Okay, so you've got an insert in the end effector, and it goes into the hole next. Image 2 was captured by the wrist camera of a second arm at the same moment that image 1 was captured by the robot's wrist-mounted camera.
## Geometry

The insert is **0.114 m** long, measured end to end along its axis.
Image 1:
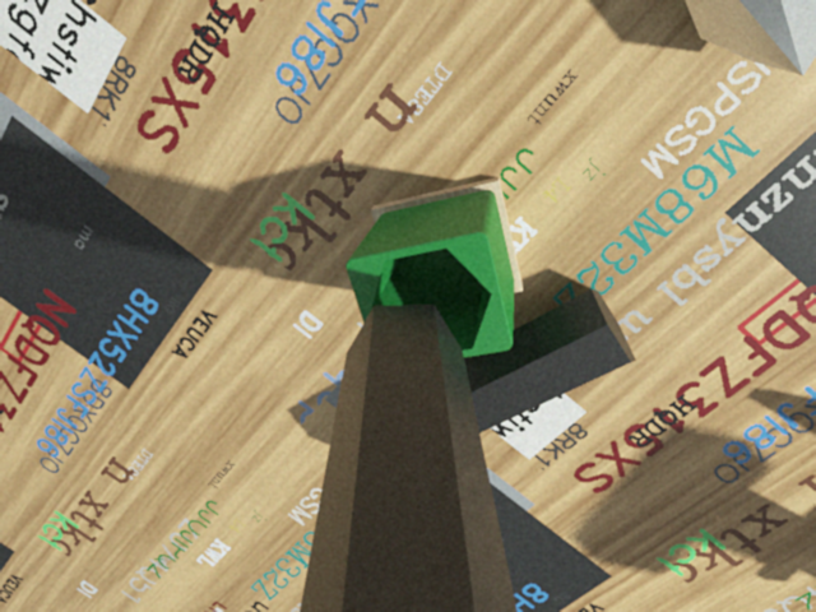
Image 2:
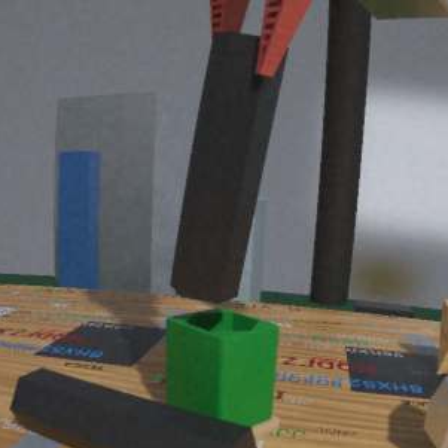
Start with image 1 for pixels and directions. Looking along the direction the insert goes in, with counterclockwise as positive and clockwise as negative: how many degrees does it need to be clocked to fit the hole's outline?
15°
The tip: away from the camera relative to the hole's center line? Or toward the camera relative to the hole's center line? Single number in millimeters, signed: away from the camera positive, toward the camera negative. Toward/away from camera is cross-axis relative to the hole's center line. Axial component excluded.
8.9
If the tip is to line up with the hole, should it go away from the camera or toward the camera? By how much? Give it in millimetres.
toward, 8.9 mm
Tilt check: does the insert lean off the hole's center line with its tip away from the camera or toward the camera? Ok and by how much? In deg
away, 6°
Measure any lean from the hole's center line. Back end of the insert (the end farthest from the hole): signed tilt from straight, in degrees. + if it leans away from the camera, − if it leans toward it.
-6°
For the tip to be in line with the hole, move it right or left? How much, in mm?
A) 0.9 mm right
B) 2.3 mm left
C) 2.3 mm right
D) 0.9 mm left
C
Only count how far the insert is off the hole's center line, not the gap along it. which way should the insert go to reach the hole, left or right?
right
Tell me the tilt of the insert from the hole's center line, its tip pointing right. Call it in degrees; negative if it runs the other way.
-9
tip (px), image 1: (404, 351)
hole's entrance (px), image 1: (429, 305)
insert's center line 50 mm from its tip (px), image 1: (406, 460)
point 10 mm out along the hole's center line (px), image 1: (424, 320)
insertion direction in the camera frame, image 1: [0.16, -0.40, 0.90]
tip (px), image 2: (203, 290)
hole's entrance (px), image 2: (222, 321)
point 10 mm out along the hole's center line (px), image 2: (223, 300)
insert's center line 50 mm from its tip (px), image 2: (222, 183)
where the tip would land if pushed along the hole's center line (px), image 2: (202, 320)
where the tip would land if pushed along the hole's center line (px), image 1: (412, 328)
